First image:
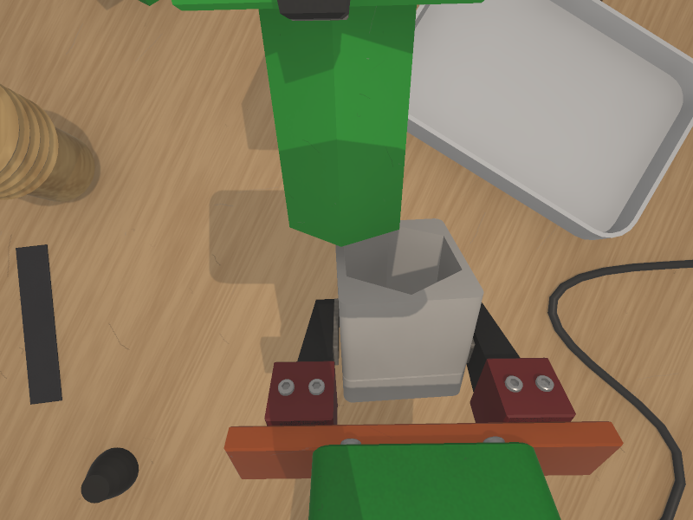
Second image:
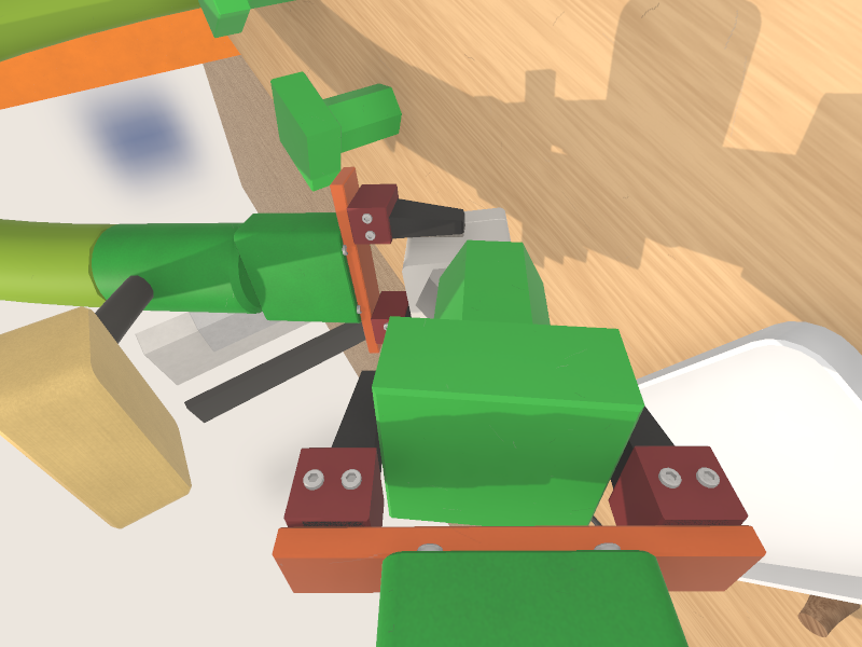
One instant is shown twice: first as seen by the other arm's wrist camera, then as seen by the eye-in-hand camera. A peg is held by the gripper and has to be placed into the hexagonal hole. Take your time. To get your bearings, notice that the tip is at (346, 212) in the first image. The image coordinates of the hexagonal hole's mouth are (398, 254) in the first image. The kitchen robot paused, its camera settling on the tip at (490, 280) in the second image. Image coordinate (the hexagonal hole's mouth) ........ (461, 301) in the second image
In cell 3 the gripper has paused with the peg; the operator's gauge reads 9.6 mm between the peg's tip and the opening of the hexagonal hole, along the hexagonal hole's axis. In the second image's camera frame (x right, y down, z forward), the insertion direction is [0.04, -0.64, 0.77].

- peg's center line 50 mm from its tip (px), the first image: (341, 38)
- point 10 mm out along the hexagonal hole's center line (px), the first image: (400, 227)
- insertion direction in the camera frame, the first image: [0.03, 0.82, 0.57]
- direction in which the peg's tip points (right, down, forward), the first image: [0.02, 0.79, 0.61]
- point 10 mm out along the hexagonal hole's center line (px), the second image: (461, 316)
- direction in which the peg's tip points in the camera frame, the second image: [0.09, -0.64, 0.76]
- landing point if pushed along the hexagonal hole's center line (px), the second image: (489, 267)
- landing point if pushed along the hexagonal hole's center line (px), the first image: (347, 236)

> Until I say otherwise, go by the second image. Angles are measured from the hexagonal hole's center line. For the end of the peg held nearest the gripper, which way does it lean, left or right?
left

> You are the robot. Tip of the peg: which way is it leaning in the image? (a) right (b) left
a

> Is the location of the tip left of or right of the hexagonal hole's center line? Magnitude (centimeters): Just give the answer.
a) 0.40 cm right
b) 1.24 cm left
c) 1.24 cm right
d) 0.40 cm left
c

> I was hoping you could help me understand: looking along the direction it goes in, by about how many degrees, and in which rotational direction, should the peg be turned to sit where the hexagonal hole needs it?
7° counterclockwise

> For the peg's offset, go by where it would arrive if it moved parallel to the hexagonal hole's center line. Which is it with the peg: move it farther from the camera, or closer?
Move it farther from the camera, 16.4 mm.

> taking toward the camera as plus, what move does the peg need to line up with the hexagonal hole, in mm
-16.4 mm
